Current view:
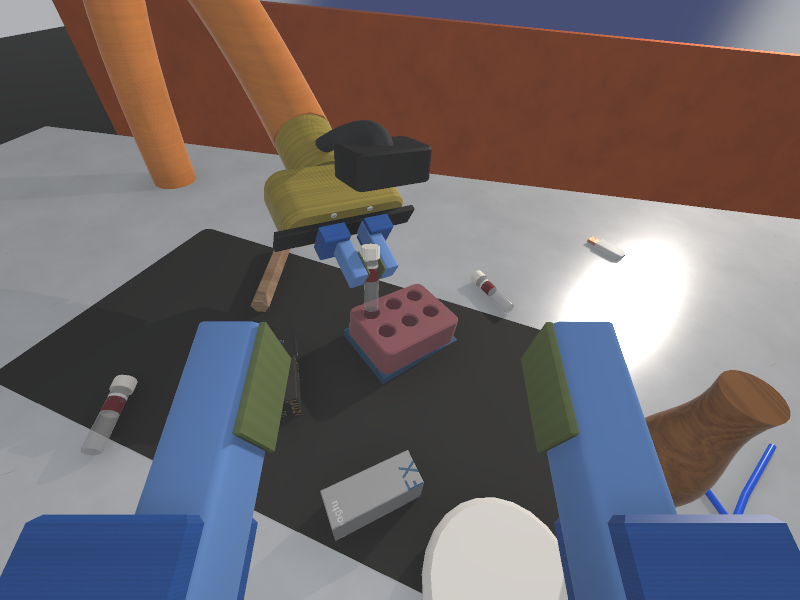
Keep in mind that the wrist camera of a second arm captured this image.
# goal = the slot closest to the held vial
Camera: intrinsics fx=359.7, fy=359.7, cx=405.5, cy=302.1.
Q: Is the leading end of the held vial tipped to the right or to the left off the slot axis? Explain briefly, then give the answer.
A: Leading end at (371, 309)
50 mm back along its center line: (370, 255)
If it were straight, that would be at (376, 263)
The difference has a component of 6.3 px to the left
At about 1.23 px/mm, that's 6.3 / 1.23 = 5.1 mm
Its rear end leans asin(5.1 / 50) = 6° that way, so its leading end points to the right
Final answer: right

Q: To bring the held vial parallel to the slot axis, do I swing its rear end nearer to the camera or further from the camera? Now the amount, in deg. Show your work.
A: If it were straight, the held vial would be seen about 47° from end-on
It's seen about 63° from end-on
Its rear end leans 63 - 47 = 16° further from the camera, so its leading end points nearer to the camera
Final answer: nearer, 16°
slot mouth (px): (370, 312)
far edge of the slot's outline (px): (371, 307)
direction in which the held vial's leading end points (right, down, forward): [-0.02, 0.90, 0.44]
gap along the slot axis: 3.5 mm
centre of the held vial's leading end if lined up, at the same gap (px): (371, 309)
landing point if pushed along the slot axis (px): (371, 311)
